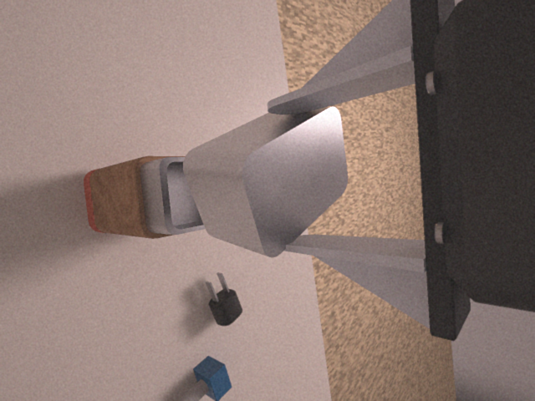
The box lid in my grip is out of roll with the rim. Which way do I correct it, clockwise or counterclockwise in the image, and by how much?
Clockwise, by 23°.
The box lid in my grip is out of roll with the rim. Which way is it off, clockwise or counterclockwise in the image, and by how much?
Counterclockwise, by 23°.
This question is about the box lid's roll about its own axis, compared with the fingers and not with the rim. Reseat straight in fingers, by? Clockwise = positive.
+23°
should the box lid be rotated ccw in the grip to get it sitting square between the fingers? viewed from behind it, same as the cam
no
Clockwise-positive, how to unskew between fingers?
+23°
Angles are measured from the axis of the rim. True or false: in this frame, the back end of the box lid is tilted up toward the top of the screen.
False
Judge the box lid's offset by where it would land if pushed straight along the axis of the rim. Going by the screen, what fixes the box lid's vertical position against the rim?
Bring it lower
